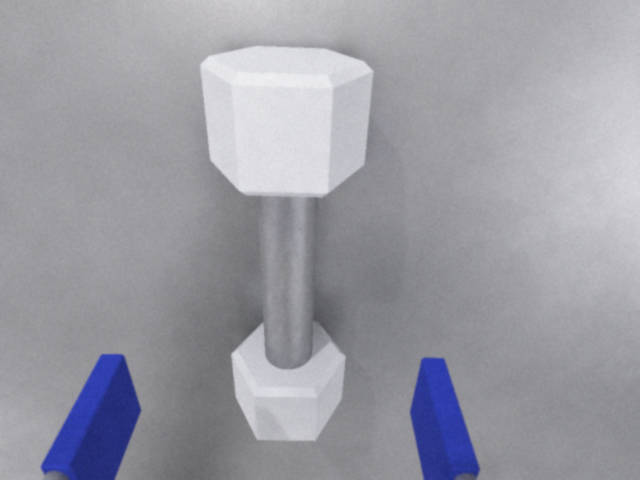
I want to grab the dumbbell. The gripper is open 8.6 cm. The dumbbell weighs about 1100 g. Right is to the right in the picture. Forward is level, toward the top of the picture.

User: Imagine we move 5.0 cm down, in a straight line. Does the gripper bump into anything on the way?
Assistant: No

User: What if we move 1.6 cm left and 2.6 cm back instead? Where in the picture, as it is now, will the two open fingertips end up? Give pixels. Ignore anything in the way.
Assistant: [105, 435] and [359, 437]

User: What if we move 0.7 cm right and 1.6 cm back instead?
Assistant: [165, 416] and [429, 418]

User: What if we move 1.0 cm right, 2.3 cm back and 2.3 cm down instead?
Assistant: [195, 373] and [422, 375]

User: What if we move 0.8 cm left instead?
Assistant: [106, 383] and [387, 386]
